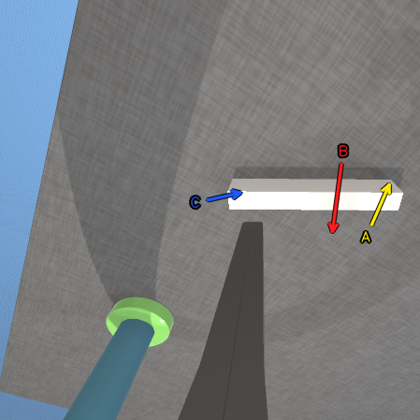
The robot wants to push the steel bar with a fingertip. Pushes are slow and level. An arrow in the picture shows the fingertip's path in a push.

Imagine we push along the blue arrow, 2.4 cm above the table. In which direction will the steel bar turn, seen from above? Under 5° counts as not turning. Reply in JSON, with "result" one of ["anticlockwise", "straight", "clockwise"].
{"result": "straight"}
